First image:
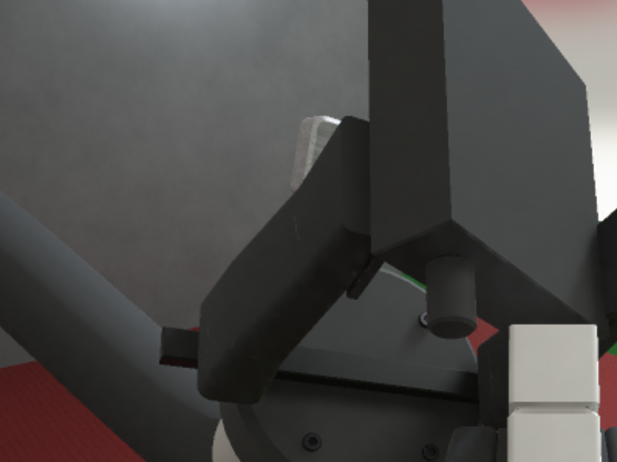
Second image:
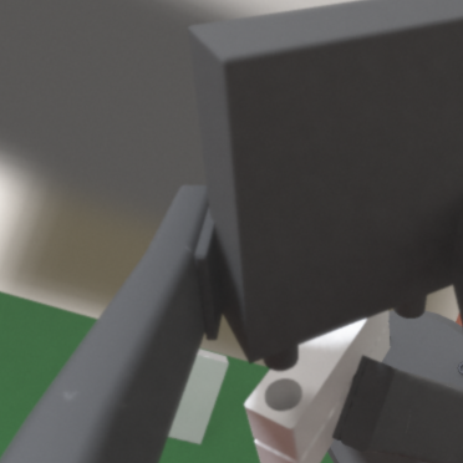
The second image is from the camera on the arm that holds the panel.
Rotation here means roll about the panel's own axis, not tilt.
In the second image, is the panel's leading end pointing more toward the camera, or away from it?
away
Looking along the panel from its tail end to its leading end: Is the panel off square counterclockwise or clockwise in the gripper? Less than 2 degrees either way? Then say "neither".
counterclockwise
